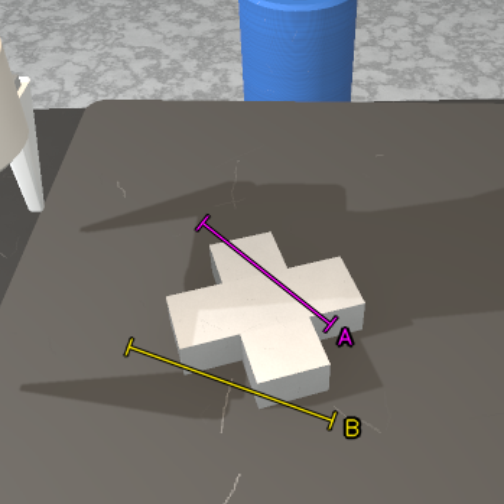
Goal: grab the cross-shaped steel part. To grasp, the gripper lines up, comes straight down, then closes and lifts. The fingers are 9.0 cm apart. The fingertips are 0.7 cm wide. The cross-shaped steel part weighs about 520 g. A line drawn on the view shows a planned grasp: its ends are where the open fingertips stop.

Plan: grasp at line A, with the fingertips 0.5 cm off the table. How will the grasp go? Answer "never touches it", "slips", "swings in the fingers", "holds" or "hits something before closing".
hits something before closing
